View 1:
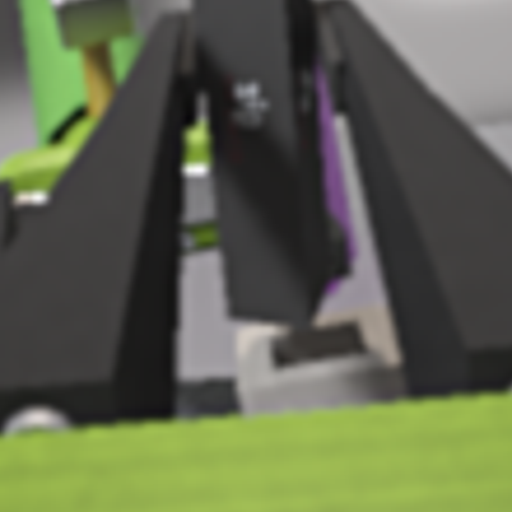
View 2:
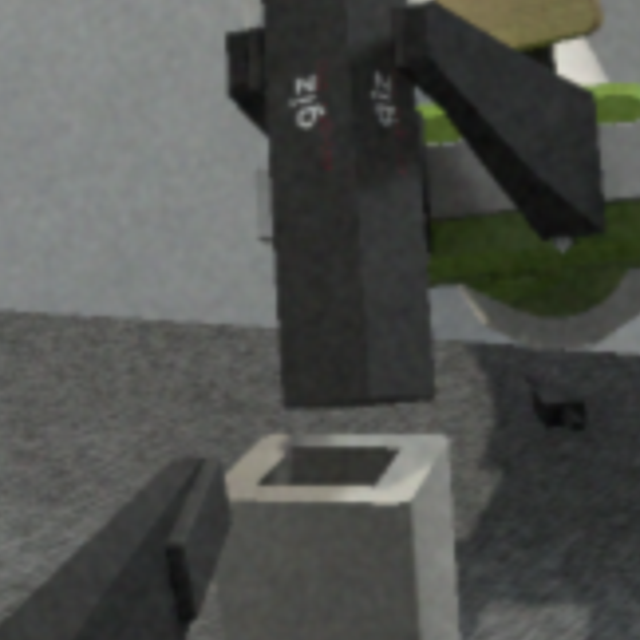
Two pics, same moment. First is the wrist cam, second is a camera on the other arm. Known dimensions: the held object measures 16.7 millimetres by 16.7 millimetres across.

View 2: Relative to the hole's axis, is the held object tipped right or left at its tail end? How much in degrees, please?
Right, 1°

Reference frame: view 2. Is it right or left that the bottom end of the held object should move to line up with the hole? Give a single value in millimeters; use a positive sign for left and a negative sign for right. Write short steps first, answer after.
Tip at (360, 404), hole at (331, 465)
Gap along the axis ≈ 9.7 mm
Pushed straight in, it lands at (364, 465)
Its miss has a component of 33.7 px right
Scale that way ≈ 6.47 px/mm
Offset = 33.7 / 6.47 = 5.2 mm
Answer: 5.2

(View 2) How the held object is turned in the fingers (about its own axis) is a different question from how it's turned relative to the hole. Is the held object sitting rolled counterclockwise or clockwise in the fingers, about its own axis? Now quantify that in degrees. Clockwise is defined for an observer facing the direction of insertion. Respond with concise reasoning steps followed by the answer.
Across its tip, its midline runs from (320, 408) to (402, 400)
Square in the fingers, that would run from (311, 408) to (410, 400)
So it's rolled about 20° clockwise
Answer: Clockwise, 20°

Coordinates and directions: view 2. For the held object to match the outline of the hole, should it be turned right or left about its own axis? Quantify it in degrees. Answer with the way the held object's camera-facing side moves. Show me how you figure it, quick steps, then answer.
Across its tip, its midline runs from (320, 408) to (402, 400)
Matched to the hole, that would run from (310, 408) to (410, 400)
So it's rolled about 22° left
Answer: Right, 22°

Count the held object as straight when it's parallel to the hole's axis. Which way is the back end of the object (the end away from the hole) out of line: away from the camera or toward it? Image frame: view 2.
Away from the camera

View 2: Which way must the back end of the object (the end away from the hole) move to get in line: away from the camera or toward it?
Toward it

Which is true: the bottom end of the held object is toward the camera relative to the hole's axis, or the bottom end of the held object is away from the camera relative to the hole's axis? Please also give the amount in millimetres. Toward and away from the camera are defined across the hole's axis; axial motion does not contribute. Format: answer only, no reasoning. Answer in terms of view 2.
Toward, 1.1 mm
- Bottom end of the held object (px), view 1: (281, 300)
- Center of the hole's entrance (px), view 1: (316, 343)
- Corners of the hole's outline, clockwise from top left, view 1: (268, 334), (357, 319), (370, 353), (272, 370)
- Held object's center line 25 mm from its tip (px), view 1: (271, 188)
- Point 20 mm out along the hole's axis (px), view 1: (299, 244)
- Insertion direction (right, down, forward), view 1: [0.18, 0.98, 0.02]
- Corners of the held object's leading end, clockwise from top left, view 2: (287, 409), (370, 401), (432, 400), (351, 408)
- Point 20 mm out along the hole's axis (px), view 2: (320, 340)
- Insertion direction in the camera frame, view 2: [0.05, 0.95, 0.29]
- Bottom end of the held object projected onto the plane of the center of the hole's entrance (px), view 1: (290, 349)

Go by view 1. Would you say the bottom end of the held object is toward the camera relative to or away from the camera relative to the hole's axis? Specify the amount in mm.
Toward, 0.4 mm
